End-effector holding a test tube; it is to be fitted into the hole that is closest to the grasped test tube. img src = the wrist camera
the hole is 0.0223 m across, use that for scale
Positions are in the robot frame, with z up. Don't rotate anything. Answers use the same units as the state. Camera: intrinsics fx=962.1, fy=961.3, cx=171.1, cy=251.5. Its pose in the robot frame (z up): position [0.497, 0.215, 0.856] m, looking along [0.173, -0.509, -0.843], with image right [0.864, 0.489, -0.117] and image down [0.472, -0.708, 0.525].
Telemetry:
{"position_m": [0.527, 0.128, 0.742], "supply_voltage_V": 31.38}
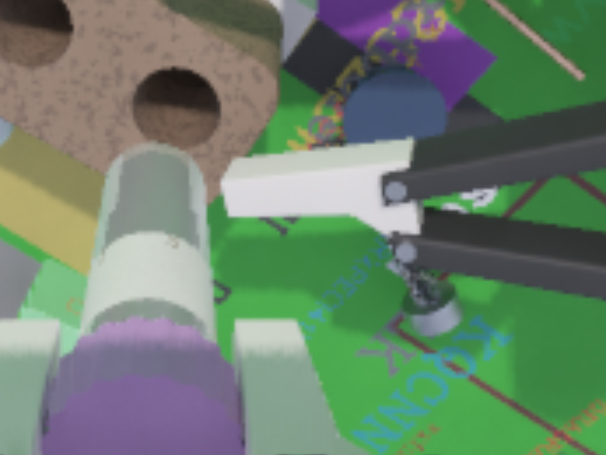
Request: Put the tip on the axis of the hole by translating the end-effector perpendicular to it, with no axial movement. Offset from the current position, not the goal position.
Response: [-0.001, 0.001, 0.000]
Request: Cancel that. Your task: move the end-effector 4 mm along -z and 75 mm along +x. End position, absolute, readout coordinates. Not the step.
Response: [0.602, 0.128, 0.738]
